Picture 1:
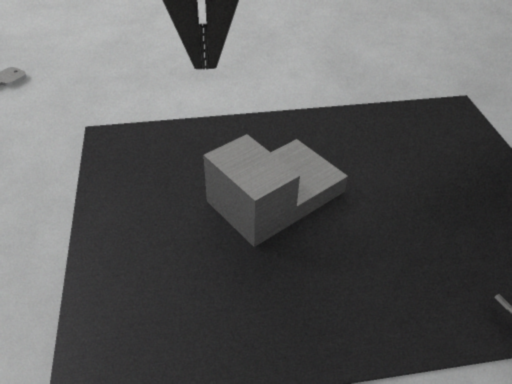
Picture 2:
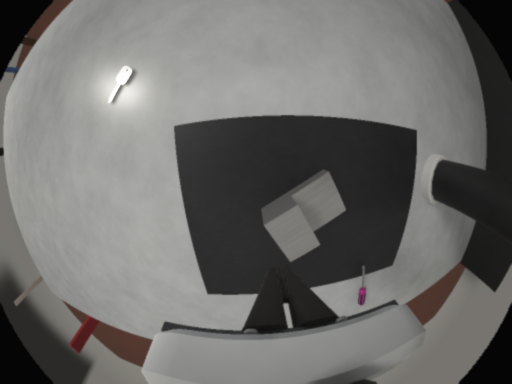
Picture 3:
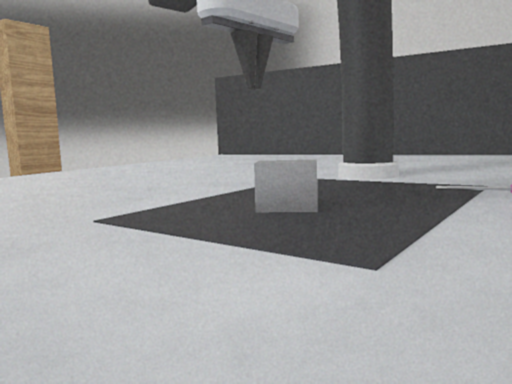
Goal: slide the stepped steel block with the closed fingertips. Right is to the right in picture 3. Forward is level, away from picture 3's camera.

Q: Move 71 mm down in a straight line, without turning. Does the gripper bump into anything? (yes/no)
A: yes
